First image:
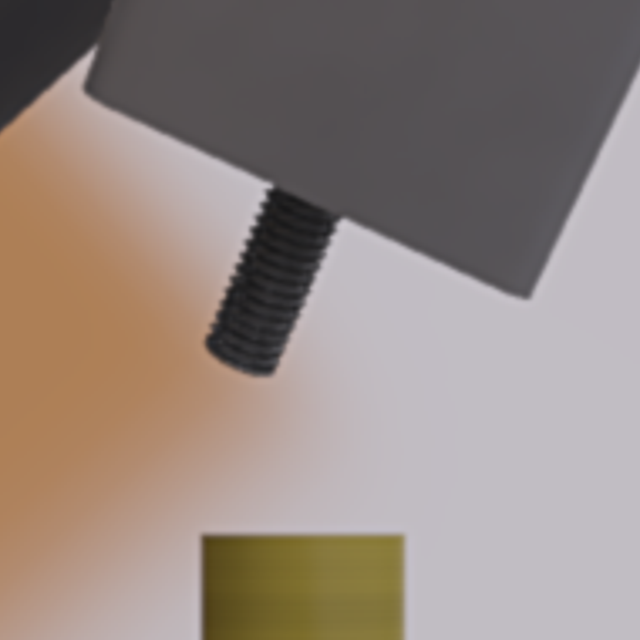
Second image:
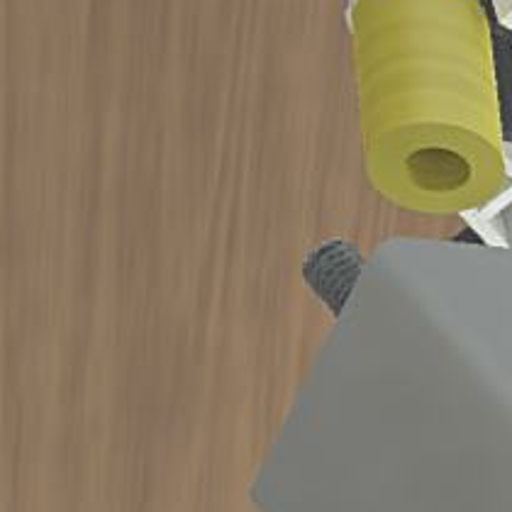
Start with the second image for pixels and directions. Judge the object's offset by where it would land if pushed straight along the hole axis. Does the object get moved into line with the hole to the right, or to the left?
right

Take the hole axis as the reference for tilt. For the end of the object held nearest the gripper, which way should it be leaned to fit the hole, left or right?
left

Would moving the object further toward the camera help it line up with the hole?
No

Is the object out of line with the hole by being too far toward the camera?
Yes
